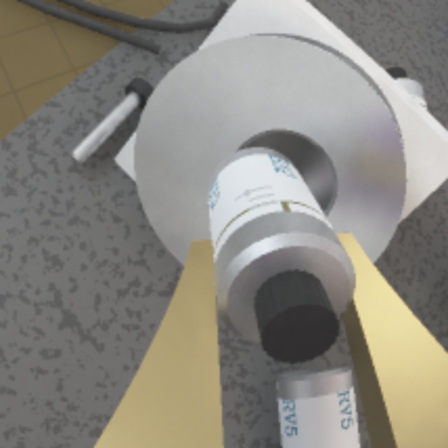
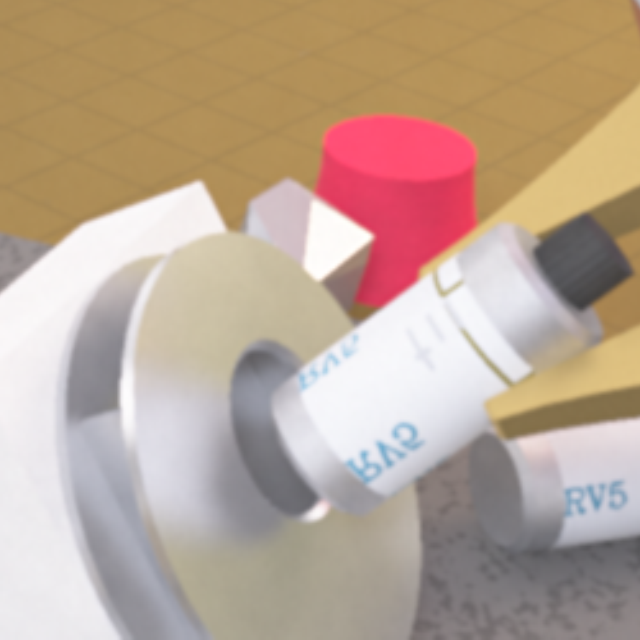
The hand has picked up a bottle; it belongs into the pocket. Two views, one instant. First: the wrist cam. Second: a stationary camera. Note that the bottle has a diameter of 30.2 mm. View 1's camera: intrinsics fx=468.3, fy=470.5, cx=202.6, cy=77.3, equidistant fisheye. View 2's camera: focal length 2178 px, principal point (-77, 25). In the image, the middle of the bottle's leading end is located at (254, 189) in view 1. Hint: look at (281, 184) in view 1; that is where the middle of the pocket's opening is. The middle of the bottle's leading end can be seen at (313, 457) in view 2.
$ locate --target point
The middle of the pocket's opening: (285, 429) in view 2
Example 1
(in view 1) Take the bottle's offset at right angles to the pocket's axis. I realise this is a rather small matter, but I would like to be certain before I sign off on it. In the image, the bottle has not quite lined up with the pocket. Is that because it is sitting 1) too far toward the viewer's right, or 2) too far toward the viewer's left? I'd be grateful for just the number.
2
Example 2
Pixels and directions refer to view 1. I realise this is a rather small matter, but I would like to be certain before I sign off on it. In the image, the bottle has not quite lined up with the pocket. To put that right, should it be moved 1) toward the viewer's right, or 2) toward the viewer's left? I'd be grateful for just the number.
1
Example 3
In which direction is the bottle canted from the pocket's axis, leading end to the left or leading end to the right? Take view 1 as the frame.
left
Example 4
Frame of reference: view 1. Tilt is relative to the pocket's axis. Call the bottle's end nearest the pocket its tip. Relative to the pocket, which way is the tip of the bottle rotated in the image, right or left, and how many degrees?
Left, 23 degrees
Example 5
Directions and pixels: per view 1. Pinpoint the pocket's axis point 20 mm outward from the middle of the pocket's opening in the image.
(266, 207)
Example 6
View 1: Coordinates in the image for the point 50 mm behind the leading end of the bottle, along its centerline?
(280, 271)
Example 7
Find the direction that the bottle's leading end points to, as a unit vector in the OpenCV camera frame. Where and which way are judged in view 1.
[-0.02, -0.15, 0.99]
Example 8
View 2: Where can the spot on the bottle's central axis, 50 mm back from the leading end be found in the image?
(510, 313)
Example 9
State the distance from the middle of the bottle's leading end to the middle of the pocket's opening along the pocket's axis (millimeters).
6.7 mm
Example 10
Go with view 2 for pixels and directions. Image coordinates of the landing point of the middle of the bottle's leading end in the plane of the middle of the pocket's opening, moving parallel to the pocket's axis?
(286, 464)
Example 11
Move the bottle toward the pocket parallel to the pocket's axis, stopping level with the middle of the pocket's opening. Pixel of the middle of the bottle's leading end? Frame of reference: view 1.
(259, 182)
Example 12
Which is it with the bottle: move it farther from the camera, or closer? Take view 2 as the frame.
Move it farther from the camera, 3.6 mm.
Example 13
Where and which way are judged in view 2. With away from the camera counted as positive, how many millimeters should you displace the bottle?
3.6 mm
